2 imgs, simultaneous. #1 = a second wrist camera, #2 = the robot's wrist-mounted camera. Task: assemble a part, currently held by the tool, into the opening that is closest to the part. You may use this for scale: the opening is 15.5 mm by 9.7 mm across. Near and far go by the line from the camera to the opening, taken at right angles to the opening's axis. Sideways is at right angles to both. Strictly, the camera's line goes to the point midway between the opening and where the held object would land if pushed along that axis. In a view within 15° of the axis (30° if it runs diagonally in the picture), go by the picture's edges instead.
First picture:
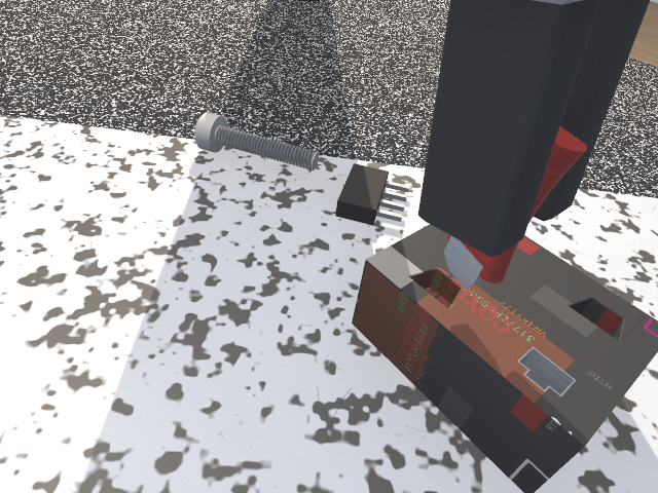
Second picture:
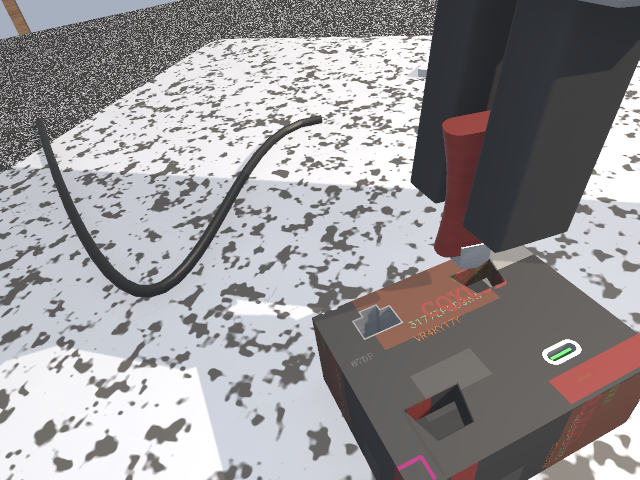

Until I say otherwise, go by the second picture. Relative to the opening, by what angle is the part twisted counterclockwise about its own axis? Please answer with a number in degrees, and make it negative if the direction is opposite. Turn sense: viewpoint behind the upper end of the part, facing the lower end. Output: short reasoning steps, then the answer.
Across its lower end, its midline runs from [454, 265] to [479, 260]
Matched to the opening, that would run from [456, 267] to [477, 258]
So it's rolled about 16° clockwise
Answer: -16
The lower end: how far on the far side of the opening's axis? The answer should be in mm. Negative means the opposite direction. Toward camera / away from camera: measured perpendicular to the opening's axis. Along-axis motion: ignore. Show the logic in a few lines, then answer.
The second picture: lower end at [467, 262], opening at [480, 277]
The first picture: lower end at [462, 276], opening at [438, 284]
Let g be the gap along the axis, d the offset away from the second picture's camera, and s the offset to the right in the second picture
s ≈ -4.3 mm
In the second picture it looks 3.5 mm out along the axis: 0.72 g + 0.7 d + 0.01 s = 3.5
In the first picture it looks 4.6 mm out along the axis: 0.72 g - 0.25 d + 0.64 s = 4.6
Solving: g = 8.8 mm, d = -4.0 mm
Answer: -4.0
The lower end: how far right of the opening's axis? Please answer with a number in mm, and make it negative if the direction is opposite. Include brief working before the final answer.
Lower end at [467, 262], opening at [480, 277]
Gap along the axis ≈ 8.8 mm
Pushed straight in, it lands at [464, 283]
Its miss has a component of 14.8 px left
Scale that way ≈ 3.42 px/mm
Offset = 14.8 / 3.42 = 4.3 mm
Answer: -4.3
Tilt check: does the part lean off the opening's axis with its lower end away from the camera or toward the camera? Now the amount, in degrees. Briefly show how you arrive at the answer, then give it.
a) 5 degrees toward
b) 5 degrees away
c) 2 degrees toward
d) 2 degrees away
Lower end at [467, 262]
10 mm back along its center line: [470, 239]
If it were straight, that would be at [470, 237]
The difference has a component of 1.8 px toward the camera
At about 2.26 px/mm, that's 1.8 / 2.26 = 0.8 mm
Its upper end leans asin(0.8 / 10) = 5° that way, so its lower end points away from the camera
Answer: b
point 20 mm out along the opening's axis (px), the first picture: [458, 235]
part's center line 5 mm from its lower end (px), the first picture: [469, 264]
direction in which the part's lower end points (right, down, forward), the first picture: [-0.18, 0.73, 0.66]
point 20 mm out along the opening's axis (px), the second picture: [488, 227]
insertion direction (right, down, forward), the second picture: [0.12, 0.77, 0.63]
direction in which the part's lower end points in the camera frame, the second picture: [0.13, 0.71, 0.69]
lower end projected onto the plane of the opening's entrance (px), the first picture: [453, 297]
